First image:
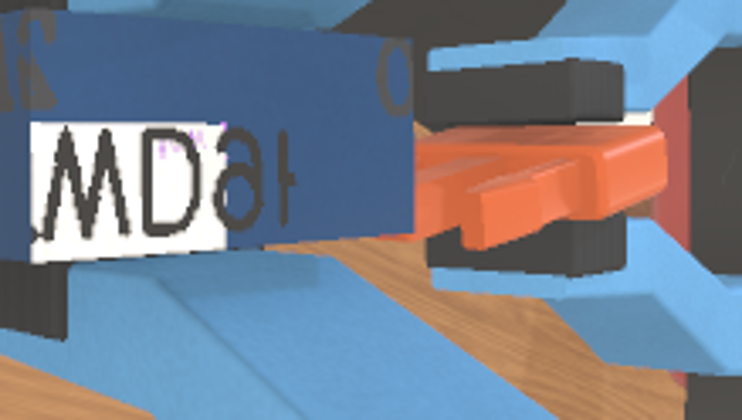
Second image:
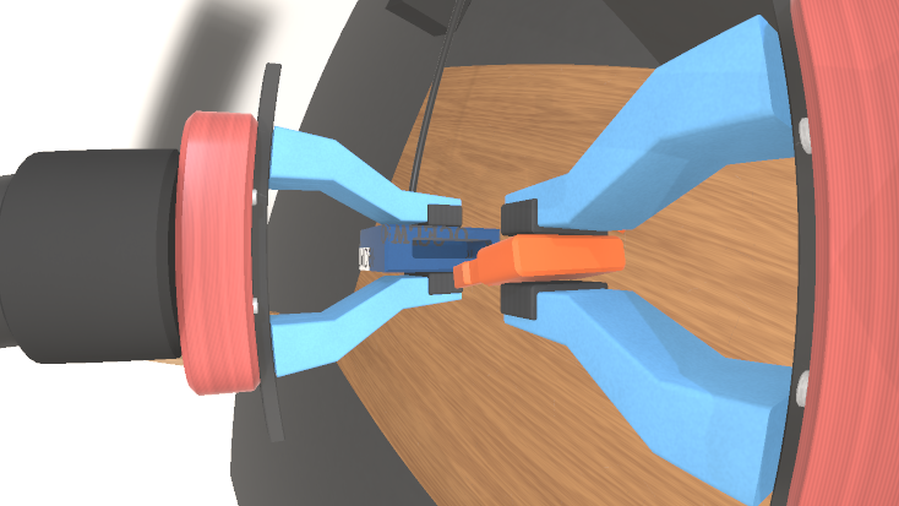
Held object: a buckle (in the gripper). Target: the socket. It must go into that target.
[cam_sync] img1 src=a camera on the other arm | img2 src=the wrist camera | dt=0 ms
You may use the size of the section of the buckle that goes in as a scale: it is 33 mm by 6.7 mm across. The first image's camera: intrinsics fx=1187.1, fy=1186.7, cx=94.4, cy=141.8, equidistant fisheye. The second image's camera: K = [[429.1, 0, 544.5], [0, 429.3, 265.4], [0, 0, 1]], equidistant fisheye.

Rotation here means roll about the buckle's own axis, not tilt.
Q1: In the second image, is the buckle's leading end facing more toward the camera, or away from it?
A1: away
